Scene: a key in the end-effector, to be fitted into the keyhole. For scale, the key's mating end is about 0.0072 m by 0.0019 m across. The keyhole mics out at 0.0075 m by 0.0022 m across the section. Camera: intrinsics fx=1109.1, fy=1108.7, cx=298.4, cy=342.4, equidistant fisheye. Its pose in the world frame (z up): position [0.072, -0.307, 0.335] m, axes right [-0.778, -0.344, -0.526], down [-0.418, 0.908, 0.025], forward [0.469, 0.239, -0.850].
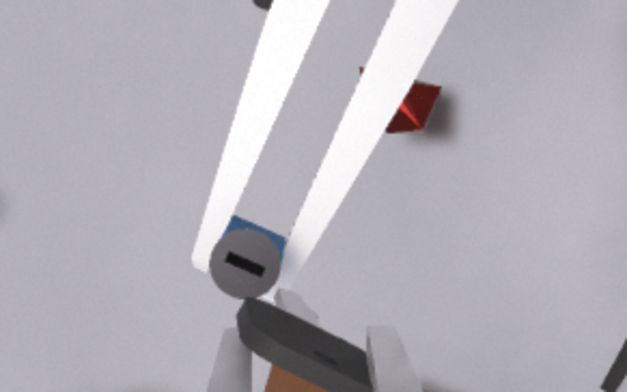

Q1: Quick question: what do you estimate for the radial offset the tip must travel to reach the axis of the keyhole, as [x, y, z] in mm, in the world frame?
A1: [8.2, -0.7, 5.4]
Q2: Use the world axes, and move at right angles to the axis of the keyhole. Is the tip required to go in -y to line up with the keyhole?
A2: yes
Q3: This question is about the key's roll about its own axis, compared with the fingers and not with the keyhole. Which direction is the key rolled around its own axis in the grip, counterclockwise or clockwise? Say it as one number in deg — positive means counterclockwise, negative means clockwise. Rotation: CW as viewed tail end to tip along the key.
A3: -28
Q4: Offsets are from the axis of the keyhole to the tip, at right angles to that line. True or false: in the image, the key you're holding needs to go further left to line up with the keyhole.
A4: True
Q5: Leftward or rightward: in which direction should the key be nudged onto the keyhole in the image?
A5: Leftward
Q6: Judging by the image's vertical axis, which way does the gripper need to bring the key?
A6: Up
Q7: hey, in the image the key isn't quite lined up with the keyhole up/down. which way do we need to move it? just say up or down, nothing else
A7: up
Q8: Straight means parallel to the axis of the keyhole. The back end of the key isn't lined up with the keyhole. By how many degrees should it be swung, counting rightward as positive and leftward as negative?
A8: -7°
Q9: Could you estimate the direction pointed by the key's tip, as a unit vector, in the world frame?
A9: [0.64, 0.02, -0.77]
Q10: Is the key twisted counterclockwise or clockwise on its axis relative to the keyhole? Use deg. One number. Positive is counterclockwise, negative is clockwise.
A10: -4
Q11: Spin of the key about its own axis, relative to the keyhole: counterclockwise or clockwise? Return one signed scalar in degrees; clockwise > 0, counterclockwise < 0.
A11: 4
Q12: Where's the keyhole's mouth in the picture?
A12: [245, 264]
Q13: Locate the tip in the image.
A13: [292, 297]
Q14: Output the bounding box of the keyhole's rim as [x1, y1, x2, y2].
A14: [224, 250, 266, 277]
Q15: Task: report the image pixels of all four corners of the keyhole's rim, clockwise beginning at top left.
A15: [228, 250], [266, 267], [261, 277], [224, 261]
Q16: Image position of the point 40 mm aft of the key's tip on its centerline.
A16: [319, 364]
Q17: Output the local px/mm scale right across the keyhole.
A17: 5.4
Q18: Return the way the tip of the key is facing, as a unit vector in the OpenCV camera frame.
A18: [-0.10, -0.27, 0.96]
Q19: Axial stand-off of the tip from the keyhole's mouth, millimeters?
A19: Hard to tell when looking along the axis: probably 0 to 20 mm. A look from the side would settle it.
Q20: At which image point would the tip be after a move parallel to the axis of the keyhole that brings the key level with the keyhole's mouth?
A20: [293, 285]
